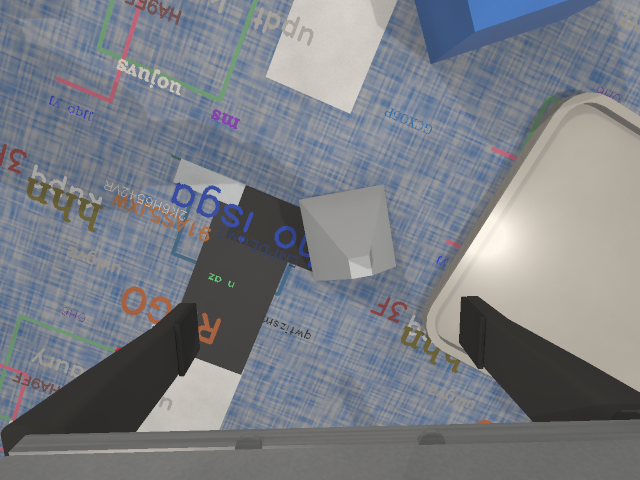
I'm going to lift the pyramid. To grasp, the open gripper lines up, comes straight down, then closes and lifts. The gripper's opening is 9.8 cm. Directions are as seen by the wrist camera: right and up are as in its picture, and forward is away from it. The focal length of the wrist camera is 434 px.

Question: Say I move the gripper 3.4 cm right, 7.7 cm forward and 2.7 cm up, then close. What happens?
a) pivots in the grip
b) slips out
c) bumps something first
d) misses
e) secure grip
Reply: e
